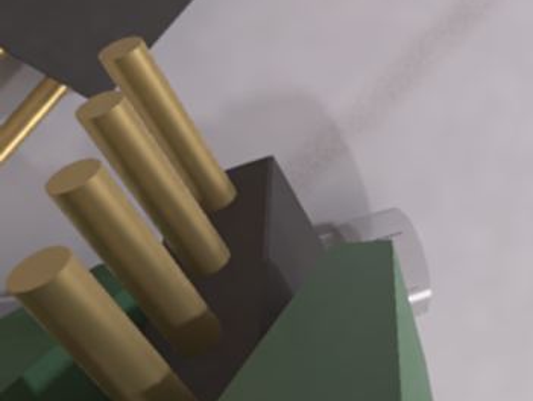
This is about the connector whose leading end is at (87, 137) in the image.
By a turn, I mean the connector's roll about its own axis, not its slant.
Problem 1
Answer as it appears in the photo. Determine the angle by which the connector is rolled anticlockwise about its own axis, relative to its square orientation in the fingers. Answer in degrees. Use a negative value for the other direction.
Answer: 14
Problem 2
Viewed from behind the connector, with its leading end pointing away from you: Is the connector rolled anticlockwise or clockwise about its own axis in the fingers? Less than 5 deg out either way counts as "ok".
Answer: clockwise
